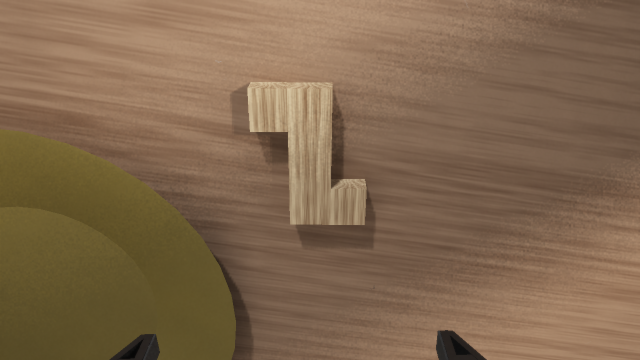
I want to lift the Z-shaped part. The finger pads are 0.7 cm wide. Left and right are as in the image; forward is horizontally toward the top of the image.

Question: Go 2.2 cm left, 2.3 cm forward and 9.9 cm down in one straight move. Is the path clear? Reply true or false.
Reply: true
